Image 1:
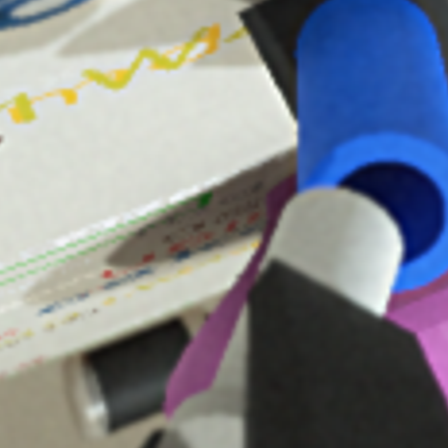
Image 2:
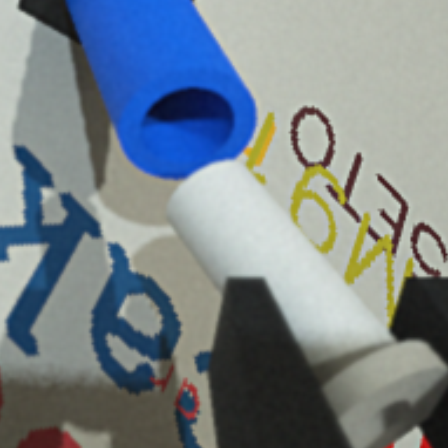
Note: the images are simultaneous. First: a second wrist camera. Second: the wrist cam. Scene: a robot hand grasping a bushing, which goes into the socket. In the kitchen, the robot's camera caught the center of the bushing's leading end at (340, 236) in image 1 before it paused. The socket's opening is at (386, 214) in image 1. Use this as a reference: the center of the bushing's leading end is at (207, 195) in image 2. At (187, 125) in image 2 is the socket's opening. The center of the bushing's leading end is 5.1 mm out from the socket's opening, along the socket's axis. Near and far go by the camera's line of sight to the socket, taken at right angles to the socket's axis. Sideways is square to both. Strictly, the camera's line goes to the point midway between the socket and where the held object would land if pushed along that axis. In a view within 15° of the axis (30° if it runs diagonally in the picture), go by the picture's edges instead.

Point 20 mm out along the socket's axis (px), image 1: (409, 397)
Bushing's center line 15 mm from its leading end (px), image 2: (325, 345)
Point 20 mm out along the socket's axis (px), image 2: (274, 297)
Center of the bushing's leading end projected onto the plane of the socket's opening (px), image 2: (189, 157)
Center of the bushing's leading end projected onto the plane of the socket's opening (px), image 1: (337, 197)
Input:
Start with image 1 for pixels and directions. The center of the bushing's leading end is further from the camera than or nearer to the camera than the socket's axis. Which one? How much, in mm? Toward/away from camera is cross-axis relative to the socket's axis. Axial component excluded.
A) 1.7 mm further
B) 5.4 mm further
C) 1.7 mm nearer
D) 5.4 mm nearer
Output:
C
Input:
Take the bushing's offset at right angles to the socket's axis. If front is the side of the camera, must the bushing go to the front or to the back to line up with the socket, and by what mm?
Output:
To the back, 1.7 mm.
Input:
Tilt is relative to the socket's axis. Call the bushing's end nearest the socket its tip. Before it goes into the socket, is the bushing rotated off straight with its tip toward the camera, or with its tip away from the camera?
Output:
It's rotated with its tip toward the camera.
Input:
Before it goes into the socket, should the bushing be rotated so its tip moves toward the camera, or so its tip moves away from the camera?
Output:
It should be rotated so its tip moves away from the camera.
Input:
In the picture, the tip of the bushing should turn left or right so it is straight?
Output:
left
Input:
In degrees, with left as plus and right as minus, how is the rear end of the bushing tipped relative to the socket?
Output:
+17°
